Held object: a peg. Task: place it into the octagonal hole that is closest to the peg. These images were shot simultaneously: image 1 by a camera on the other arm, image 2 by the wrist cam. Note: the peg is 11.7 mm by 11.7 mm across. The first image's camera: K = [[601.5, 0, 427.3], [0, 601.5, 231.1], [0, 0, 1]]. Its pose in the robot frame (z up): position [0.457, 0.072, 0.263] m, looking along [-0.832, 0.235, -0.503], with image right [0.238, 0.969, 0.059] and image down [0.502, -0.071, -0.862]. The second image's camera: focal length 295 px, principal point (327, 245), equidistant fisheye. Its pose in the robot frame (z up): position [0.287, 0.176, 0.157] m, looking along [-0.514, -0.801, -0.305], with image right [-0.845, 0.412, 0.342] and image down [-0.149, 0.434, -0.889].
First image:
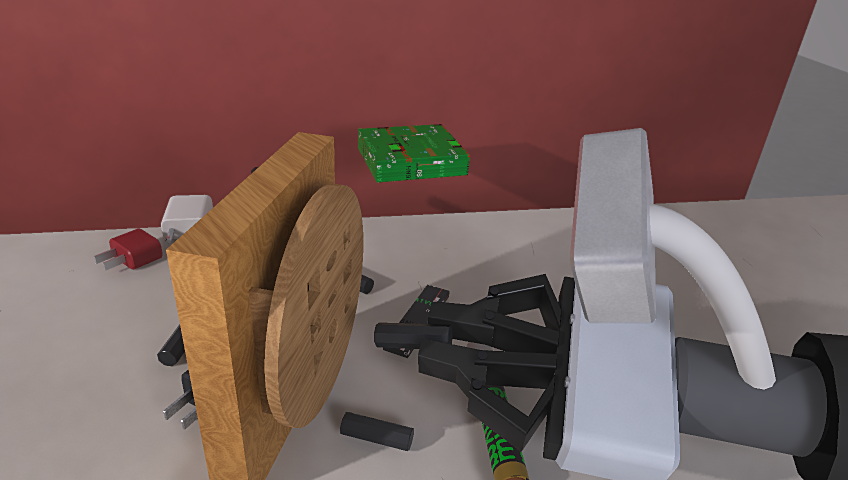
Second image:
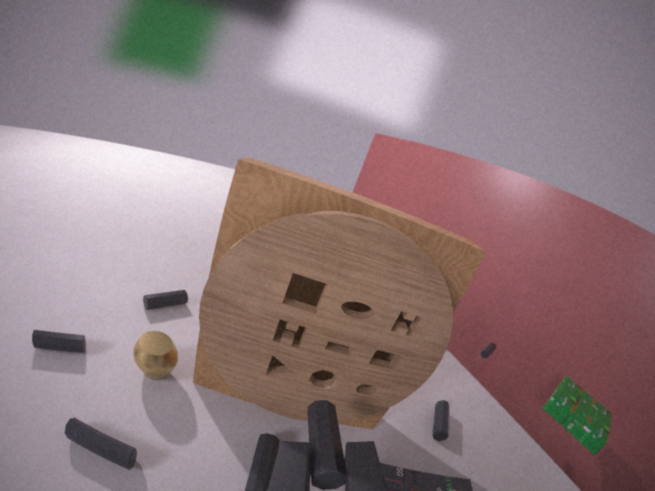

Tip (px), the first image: (377, 334)
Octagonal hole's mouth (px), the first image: (333, 331)
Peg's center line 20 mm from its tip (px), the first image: (415, 336)
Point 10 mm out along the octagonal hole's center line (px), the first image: (351, 334)
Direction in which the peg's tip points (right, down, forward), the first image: [-0.98, 0.00, 0.21]
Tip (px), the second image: (321, 409)
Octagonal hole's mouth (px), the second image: (323, 380)
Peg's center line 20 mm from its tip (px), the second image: (325, 443)
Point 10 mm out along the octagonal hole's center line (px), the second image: (323, 394)
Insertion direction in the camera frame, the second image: [-0.01, -0.33, 0.94]
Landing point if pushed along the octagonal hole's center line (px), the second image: (321, 371)
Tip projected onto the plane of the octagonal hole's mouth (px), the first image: (331, 326)
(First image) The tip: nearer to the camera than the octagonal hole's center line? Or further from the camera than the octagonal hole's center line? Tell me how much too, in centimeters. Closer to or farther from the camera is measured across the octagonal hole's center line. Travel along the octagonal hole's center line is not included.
0.6 cm nearer
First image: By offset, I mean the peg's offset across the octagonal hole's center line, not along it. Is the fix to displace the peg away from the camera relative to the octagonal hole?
Yes
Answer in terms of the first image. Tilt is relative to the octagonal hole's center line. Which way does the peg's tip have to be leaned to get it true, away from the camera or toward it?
Toward
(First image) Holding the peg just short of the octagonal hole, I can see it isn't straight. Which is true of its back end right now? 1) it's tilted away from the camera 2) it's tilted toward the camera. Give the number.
2
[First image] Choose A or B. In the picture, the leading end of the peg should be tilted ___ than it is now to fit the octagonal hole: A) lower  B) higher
B
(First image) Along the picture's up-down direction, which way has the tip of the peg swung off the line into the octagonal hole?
Downward
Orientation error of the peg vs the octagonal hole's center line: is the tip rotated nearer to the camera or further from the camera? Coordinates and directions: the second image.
Further
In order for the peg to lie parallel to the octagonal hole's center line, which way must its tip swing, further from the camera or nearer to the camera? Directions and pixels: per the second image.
Nearer
